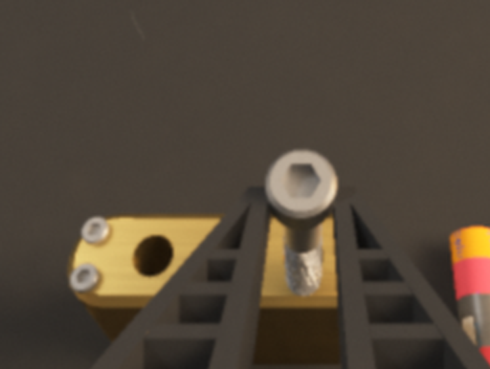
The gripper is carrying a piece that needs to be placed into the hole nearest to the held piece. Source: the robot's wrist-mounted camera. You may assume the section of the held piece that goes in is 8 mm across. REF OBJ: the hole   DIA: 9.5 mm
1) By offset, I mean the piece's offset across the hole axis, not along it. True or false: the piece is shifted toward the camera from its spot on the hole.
True
